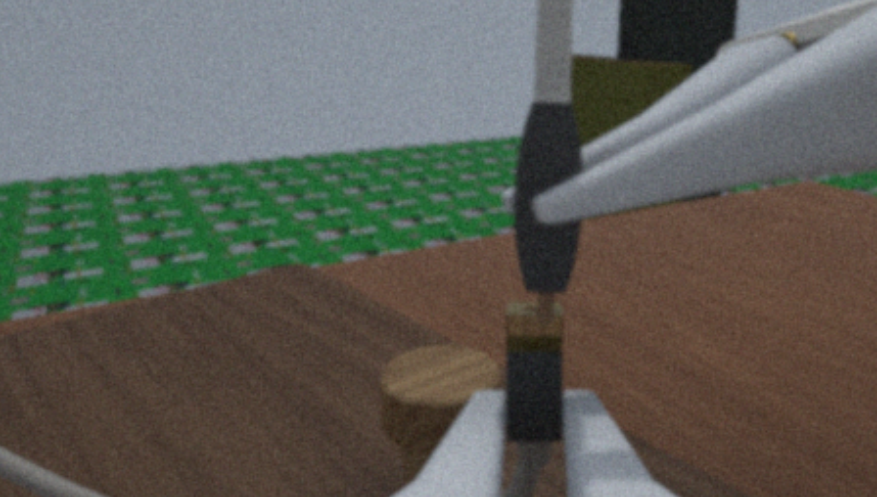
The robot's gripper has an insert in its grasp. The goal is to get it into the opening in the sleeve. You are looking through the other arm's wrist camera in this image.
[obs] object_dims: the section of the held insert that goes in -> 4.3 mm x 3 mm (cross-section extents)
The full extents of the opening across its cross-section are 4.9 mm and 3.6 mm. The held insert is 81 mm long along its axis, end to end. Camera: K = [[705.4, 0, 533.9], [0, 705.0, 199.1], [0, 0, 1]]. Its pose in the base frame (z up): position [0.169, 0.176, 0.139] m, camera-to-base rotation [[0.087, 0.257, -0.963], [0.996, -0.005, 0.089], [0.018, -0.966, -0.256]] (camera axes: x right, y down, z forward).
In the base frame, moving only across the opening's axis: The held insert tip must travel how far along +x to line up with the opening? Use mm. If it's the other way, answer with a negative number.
-12
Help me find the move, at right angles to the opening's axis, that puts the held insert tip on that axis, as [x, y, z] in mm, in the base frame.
[-12.1, -0.8, -2.5]
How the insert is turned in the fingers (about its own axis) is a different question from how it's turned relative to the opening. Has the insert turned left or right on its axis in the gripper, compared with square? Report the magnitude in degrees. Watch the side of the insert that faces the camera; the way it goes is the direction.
Hard to tell from this view: somewhere between 52° left and 15° left. A closer look or another angle would help.
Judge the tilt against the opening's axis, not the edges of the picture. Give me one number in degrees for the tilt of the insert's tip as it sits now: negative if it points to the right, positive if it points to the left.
+2°
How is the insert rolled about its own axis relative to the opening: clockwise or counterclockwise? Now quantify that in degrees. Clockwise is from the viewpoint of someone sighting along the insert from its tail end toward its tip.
Hard to tell from this view: probably between 15° clockwise and 22° counterclockwise. I'd look again from closer, or from another side.
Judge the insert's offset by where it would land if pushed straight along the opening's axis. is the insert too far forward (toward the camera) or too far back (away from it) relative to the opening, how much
too far forward, 12 mm
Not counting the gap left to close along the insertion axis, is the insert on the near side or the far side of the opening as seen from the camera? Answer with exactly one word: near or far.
near
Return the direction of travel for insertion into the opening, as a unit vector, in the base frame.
[0.20, 0.00, -0.98]
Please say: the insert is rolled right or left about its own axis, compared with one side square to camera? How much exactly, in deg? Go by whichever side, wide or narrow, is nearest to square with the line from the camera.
Can't tell exactly from this view: probably between 8° left and 30° right. A closer look or another angle would help.
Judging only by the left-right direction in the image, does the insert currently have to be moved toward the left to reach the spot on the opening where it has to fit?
Yes
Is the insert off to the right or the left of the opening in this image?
The right
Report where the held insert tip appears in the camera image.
(545, 322)
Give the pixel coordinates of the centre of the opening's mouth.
(534, 308)
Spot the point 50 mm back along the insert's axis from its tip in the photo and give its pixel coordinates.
(554, 34)
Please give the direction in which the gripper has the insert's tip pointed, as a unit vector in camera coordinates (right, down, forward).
[-0.03, 1.00, 0.04]
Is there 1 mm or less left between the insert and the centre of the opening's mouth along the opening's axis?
Yes
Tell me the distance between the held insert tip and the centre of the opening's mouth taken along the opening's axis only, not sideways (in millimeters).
0 mm
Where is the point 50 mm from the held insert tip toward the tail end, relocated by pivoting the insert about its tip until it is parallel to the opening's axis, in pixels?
(545, 33)
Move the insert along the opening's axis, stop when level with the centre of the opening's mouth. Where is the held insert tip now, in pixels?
(545, 323)
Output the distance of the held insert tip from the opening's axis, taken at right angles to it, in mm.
12 mm
